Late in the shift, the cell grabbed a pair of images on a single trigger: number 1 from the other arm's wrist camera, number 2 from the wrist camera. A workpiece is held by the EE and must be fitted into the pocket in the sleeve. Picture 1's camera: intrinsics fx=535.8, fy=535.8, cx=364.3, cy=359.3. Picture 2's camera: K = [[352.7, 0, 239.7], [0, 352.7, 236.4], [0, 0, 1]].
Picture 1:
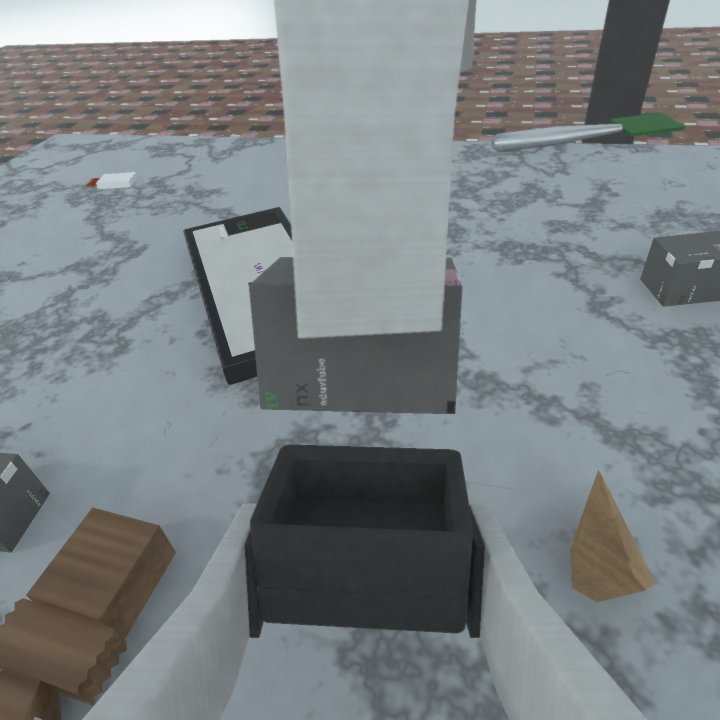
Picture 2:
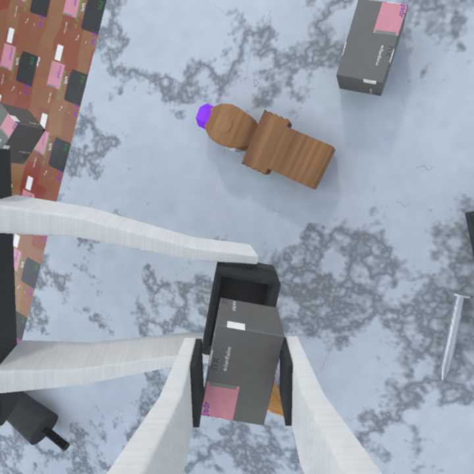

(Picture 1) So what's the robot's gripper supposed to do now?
It's lined up and straight, so push it straight in.
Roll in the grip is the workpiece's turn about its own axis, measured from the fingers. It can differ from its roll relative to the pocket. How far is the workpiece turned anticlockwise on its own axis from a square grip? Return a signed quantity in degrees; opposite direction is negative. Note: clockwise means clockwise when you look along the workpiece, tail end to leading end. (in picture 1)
-11.5
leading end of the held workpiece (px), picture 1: (361,385)
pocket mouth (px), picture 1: (365,484)
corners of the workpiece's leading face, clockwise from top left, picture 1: (287,362), (446,365), (455,415), (260,410)
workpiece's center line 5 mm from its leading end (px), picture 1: (361,361)
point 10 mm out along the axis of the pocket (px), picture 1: (364,442)
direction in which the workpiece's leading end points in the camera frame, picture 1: [0.01, 0.93, 0.38]
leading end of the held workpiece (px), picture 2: (240,342)
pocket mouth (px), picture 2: (240,318)
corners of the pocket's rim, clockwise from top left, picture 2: (221,277), (273,286), (257,356), (208,348)
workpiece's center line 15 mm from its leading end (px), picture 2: (241,364)
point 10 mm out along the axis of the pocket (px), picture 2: (240,328)
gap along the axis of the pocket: 22.3 mm
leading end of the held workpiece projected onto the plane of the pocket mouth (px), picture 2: (240,317)
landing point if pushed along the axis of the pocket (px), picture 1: (363,483)
